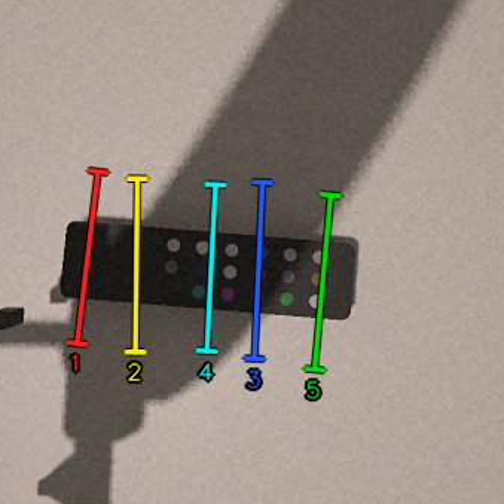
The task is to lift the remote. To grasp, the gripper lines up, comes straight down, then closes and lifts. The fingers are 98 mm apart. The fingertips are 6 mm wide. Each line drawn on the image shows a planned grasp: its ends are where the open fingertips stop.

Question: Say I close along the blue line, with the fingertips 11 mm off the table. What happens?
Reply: It's held firmly, and lifts cleanly.
